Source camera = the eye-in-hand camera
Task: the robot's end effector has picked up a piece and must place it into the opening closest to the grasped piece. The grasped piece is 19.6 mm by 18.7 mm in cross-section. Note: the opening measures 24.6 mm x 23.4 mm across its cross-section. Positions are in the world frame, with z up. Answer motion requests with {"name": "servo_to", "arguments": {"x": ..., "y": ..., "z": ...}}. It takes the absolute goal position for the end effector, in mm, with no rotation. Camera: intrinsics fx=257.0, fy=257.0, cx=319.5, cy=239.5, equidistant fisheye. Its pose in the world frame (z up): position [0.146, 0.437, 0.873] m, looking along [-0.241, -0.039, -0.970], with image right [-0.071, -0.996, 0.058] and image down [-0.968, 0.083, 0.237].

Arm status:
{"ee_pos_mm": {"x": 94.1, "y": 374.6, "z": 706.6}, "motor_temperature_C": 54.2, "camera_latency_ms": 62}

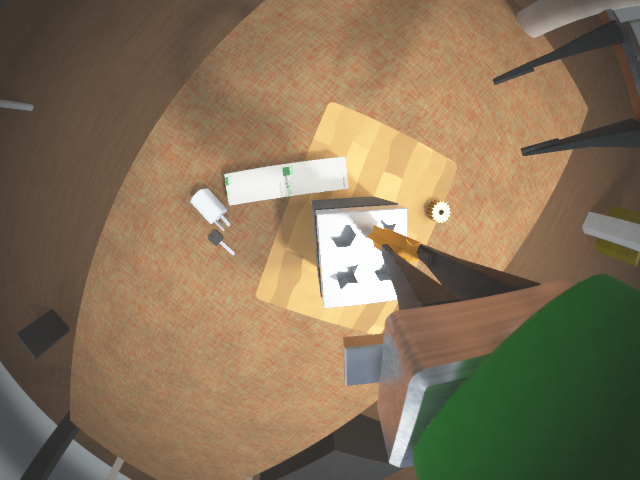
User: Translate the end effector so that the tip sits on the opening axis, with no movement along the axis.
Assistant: {"name": "servo_to", "arguments": {"x": 93.7, "y": 363.6, "z": 706.6}}
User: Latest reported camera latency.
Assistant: 62 ms
